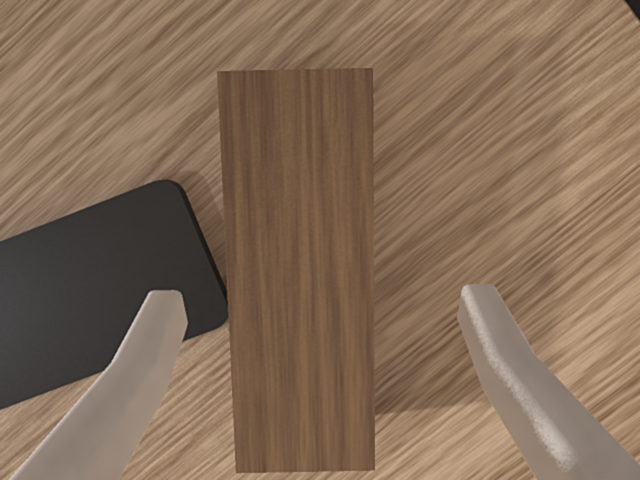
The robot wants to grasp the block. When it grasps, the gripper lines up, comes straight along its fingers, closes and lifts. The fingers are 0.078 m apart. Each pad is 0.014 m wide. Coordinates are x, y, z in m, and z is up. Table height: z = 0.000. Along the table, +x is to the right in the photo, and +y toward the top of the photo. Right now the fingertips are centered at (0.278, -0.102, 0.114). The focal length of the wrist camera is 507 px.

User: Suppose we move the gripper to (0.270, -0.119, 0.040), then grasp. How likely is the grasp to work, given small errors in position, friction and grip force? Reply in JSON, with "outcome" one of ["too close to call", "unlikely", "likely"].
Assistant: {"outcome": "likely"}

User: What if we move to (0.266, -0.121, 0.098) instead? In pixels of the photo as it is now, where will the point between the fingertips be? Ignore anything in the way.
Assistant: (284, 348)

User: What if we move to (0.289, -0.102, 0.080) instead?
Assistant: (352, 280)

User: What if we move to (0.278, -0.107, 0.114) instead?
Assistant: (322, 323)

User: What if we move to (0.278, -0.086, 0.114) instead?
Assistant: (322, 251)

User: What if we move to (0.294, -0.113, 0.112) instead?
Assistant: (378, 338)

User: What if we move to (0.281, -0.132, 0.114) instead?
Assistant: (332, 404)

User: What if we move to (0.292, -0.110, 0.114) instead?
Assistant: (371, 333)

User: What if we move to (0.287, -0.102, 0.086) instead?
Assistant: (347, 283)
